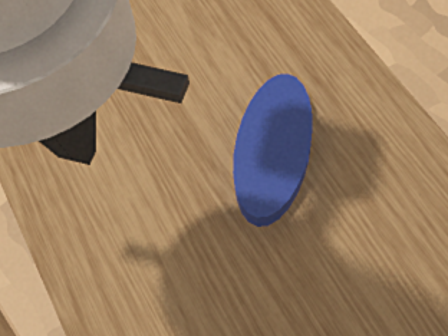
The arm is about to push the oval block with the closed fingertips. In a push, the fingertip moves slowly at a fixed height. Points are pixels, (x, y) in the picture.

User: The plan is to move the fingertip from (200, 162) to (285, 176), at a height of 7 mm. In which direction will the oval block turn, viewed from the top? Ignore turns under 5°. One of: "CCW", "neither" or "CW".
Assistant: CCW
